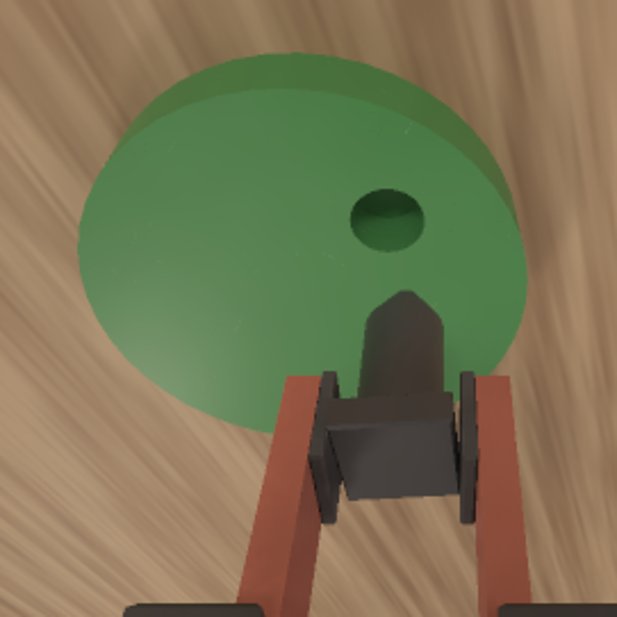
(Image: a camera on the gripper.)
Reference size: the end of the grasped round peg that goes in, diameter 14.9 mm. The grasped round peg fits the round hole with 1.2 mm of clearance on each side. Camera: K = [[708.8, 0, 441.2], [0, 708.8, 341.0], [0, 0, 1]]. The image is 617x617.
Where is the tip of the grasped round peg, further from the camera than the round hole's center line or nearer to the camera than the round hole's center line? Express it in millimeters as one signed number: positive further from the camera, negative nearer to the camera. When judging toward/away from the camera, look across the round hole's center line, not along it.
-1.4

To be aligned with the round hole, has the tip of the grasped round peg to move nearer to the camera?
No

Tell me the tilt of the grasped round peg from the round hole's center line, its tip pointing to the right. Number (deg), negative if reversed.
2

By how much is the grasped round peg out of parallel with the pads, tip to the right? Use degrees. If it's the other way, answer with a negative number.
0
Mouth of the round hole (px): [387, 221]
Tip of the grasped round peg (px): [406, 299]
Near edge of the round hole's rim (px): [387, 188]
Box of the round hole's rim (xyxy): [350, 188, 424, 252]
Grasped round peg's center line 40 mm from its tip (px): [397, 462]
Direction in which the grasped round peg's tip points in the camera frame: [0.00, -0.68, 0.73]
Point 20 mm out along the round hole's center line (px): [386, 274]
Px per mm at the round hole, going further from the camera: 3.7
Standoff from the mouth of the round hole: 29.9 mm
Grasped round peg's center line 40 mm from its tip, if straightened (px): [407, 462]
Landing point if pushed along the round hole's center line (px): [405, 216]
